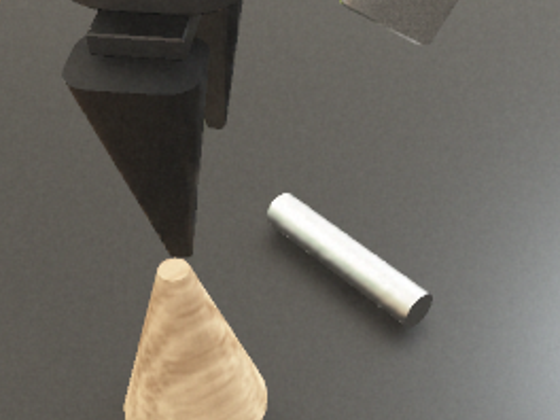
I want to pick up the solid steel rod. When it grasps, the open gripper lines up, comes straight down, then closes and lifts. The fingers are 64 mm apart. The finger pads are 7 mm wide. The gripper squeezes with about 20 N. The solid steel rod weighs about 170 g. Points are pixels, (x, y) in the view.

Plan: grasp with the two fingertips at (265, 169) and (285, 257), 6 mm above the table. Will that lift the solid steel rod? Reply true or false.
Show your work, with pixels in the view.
Way in: clear.
The fingers overlap it by 11 mm from their tips.
They only catch its edge, so the first finger pushes it aside.
Answer: false
